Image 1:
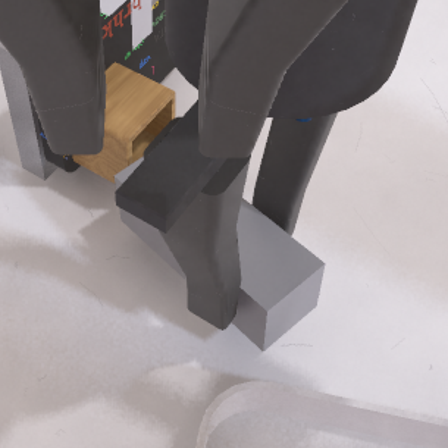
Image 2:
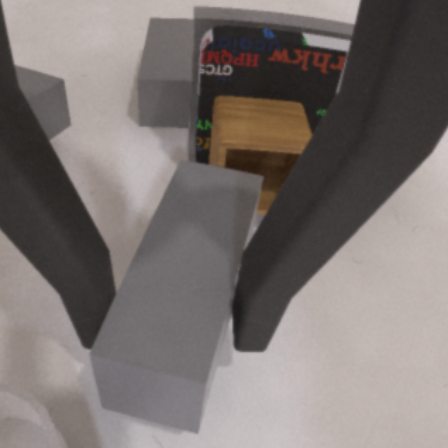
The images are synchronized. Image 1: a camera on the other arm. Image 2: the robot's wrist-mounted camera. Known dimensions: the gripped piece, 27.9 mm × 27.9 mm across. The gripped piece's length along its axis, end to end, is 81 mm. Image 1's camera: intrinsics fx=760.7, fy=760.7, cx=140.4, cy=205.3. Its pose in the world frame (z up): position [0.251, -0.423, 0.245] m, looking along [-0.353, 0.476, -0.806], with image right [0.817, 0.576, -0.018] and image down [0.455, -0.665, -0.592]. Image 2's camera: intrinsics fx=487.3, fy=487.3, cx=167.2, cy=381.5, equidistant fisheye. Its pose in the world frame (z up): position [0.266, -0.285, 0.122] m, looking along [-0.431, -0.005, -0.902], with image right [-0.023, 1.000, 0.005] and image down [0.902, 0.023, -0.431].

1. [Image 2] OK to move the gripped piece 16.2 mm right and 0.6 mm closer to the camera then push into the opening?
No. Tilt the gripped piece's back end 14° right and 7° farther from the camera, pivoting on its tip. Then make that move, and push it straight in.
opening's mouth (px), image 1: (152, 142)
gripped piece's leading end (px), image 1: (144, 180)
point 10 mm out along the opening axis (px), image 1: (172, 153)
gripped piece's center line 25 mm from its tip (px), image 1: (186, 216)
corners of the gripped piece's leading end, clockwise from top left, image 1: (114, 175), (169, 139), (172, 184), (121, 220)
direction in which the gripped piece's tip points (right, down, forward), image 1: [-0.64, -0.57, 0.52]
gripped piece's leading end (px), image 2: (218, 199)
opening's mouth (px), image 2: (262, 181)
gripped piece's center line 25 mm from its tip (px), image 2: (201, 246)
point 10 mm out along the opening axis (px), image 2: (265, 200)
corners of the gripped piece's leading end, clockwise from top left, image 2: (180, 159), (263, 176), (252, 236), (178, 220)
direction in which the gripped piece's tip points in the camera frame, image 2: [0.28, -0.83, 0.48]
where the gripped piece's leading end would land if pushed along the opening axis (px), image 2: (217, 186)
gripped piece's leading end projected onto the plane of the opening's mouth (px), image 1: (130, 173)
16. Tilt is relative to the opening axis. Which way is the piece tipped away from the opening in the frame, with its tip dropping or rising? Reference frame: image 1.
rising
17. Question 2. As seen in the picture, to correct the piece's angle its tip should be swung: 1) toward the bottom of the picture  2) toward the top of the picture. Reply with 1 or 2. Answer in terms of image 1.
1
